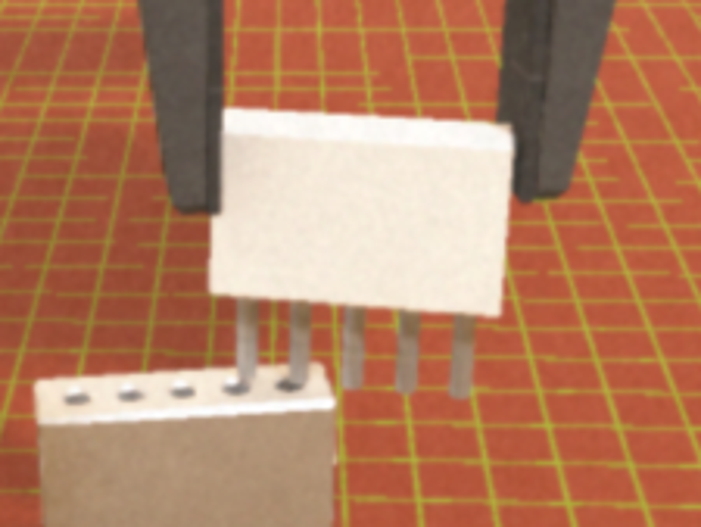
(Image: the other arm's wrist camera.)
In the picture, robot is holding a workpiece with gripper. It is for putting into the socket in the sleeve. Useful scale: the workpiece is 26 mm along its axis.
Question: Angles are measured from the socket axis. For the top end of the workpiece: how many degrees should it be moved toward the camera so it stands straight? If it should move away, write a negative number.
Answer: +2.9°
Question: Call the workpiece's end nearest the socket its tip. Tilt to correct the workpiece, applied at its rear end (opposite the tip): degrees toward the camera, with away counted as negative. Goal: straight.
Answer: 2.9°
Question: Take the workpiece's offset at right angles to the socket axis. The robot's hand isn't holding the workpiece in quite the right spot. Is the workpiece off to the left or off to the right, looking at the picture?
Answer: It's off to the right.
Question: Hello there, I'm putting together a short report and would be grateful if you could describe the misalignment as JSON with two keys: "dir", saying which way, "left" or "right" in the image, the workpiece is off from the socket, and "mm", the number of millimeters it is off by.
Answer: {"dir": "right", "mm": 16.1}
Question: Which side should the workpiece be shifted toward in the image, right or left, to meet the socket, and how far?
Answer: Left, 16.1 mm
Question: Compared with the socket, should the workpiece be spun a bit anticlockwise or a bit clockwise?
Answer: anticlockwise
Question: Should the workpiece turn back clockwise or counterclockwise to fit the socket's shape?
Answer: counterclockwise
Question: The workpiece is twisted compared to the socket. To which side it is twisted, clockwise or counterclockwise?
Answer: Clockwise
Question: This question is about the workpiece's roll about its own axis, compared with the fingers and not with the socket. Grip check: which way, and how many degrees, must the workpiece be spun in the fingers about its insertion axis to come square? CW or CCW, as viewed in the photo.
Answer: CCW 17.0°
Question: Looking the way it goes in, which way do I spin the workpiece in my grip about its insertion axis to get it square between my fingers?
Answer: Counterclockwise
